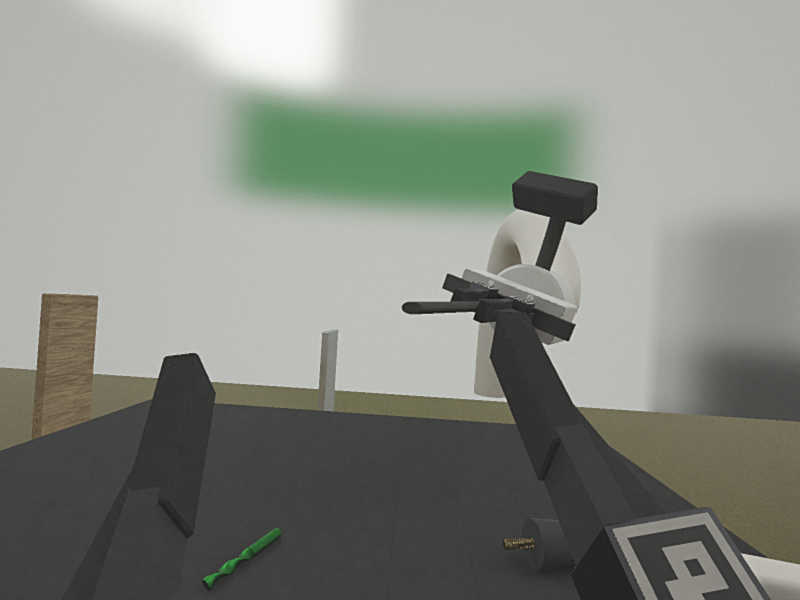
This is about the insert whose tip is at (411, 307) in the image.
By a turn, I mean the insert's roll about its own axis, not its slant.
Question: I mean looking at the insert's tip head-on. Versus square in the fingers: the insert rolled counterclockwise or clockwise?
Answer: Counterclockwise
